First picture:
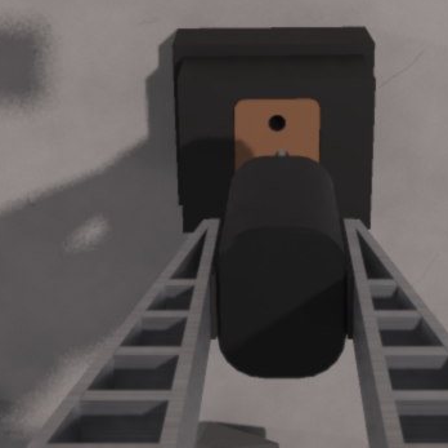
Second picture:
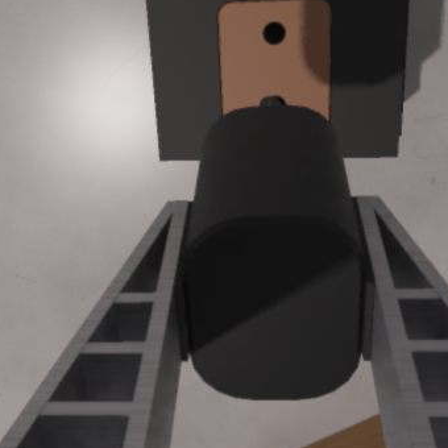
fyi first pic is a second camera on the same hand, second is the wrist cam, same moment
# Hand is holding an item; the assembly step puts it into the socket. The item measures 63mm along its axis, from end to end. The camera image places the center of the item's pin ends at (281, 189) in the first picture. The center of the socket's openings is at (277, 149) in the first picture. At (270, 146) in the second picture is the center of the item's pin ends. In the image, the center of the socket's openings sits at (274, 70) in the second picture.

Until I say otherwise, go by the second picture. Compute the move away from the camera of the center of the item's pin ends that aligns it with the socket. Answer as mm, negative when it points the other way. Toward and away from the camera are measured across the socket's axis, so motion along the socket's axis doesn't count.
-5.8
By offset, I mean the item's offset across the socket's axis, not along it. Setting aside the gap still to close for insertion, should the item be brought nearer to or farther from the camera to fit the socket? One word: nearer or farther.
nearer
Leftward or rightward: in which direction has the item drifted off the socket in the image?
Rightward
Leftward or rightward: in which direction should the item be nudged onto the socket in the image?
Leftward
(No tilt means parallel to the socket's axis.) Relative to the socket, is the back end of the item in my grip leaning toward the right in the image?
Yes
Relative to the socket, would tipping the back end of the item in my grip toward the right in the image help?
No
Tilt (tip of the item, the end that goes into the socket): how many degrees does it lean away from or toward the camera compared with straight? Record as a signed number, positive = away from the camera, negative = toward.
-4°
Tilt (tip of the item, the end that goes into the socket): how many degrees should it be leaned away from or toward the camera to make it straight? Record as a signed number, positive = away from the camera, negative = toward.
4°
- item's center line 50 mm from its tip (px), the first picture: (281, 276)
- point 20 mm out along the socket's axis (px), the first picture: (279, 175)
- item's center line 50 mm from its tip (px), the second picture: (272, 272)
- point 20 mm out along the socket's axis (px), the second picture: (272, 92)
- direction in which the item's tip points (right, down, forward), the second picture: [0.08, -0.52, 0.85]
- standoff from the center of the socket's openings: 41.6 mm
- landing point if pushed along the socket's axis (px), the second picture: (276, 92)
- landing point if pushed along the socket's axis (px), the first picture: (276, 133)
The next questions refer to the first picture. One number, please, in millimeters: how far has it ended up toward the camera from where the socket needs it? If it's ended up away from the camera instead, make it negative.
+5.8 mm
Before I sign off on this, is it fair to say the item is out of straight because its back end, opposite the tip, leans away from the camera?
No
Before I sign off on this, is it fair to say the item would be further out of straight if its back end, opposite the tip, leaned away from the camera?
No
